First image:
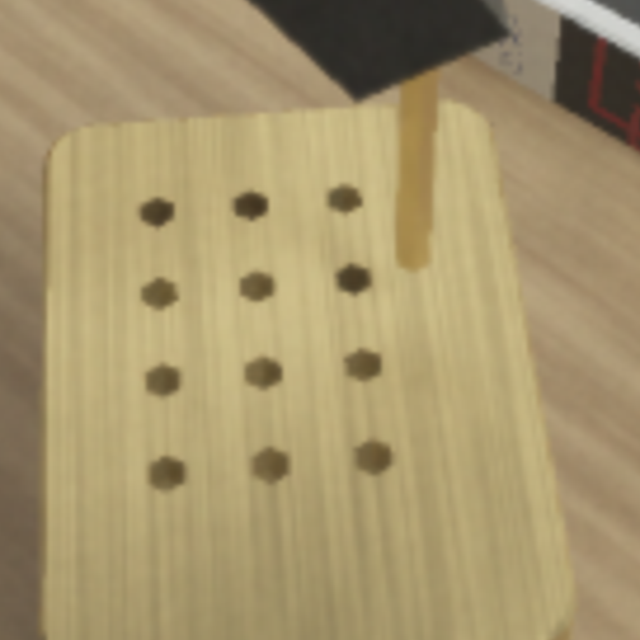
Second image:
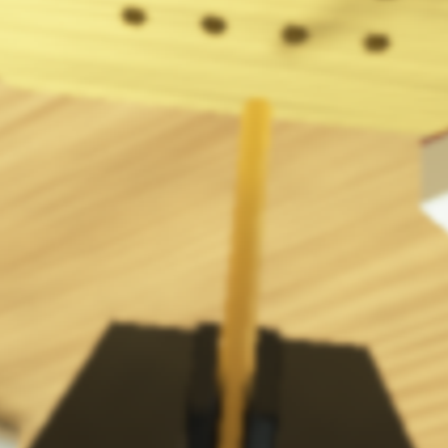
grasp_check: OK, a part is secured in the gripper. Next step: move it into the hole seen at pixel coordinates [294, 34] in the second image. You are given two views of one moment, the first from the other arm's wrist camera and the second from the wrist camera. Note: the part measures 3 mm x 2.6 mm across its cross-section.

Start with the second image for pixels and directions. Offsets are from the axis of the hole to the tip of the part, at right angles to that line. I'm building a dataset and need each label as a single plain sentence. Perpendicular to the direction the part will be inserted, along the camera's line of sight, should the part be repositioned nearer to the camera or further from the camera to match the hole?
It should be repositioned nearer to the camera.

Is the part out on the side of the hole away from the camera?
Yes

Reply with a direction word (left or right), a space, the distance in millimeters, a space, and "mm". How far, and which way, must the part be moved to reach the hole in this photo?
right 3 mm

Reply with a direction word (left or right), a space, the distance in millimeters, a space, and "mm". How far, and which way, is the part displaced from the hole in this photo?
left 3 mm

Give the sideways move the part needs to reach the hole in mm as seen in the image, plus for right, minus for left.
+3 mm
